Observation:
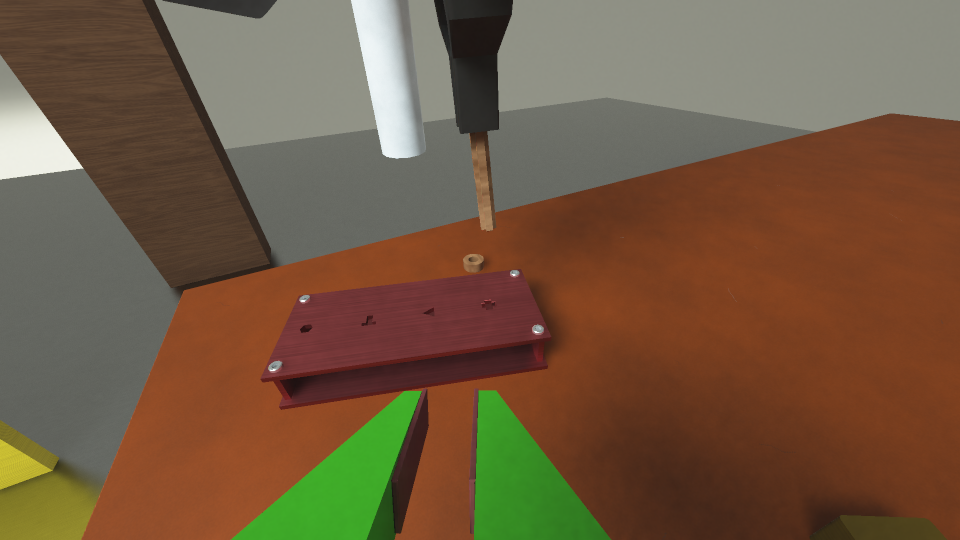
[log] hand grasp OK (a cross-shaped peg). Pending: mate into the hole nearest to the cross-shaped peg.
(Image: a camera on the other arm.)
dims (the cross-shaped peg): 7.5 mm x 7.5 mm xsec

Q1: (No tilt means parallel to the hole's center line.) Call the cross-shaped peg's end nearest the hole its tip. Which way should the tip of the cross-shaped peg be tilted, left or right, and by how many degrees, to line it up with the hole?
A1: Left, 4 degrees
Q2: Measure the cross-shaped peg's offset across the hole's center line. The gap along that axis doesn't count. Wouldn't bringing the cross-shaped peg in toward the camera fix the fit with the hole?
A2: Yes
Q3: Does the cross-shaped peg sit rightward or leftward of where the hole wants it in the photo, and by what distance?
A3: Rightward, 1 mm
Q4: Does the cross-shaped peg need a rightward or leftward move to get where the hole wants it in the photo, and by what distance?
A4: Leftward, 1 mm
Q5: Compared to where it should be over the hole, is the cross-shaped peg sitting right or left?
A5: right
